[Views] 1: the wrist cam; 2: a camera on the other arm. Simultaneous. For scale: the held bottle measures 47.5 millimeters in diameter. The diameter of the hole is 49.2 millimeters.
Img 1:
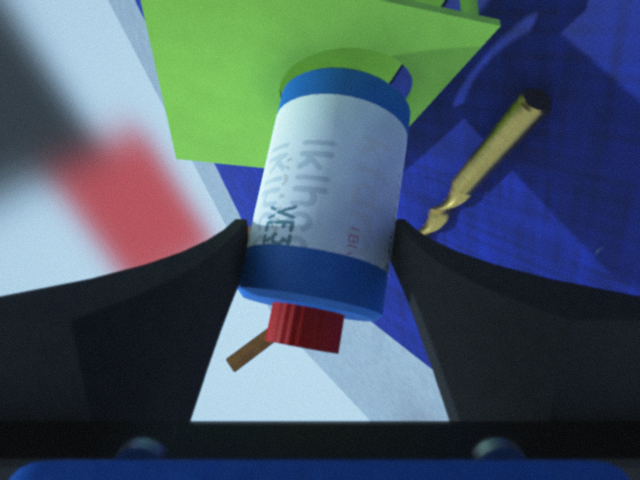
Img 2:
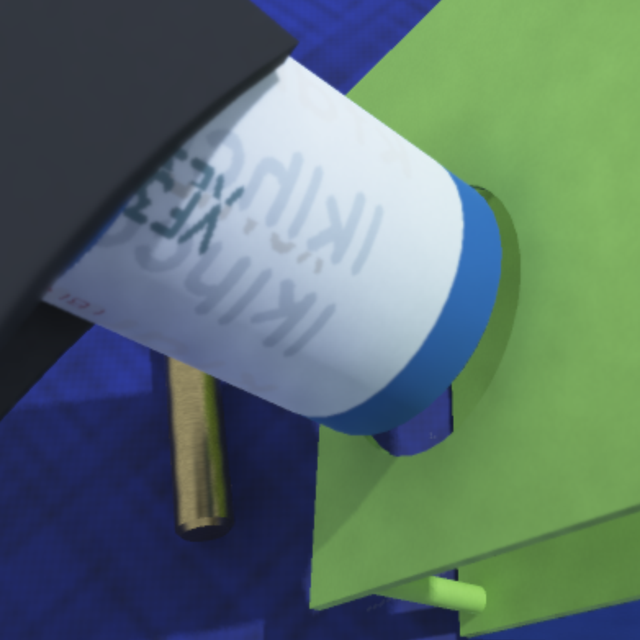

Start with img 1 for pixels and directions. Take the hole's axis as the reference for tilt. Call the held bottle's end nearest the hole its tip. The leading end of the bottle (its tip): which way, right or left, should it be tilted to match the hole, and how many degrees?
Left, 10°
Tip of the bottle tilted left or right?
Right
